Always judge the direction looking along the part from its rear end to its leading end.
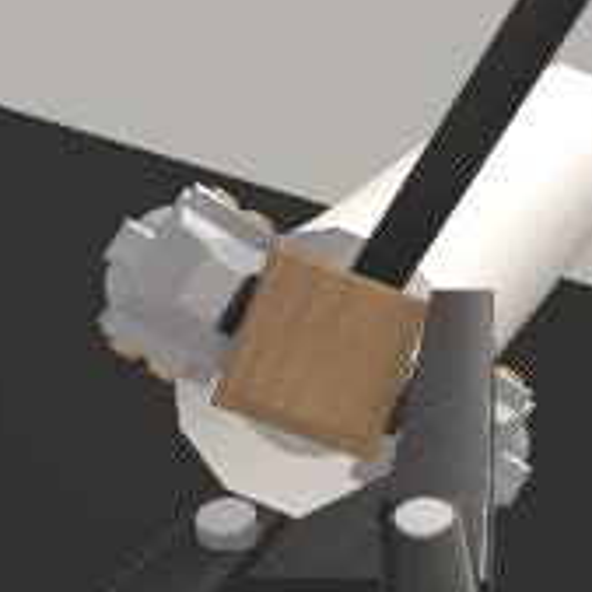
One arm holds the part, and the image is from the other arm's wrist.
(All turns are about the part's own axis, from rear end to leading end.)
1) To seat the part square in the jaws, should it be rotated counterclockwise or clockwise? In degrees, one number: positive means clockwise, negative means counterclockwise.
-11
